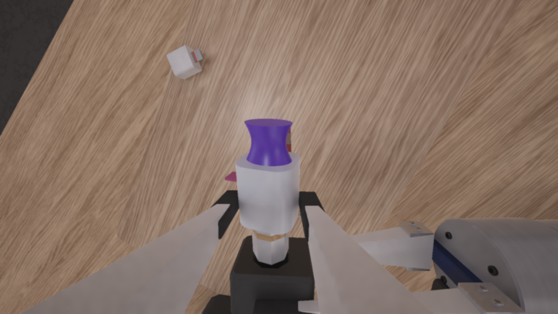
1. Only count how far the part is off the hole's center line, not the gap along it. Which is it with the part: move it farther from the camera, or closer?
Move it farther from the camera, 8.8 mm.

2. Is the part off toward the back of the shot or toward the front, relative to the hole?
Toward the front

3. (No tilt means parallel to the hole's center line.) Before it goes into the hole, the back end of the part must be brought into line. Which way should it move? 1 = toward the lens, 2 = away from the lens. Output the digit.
2
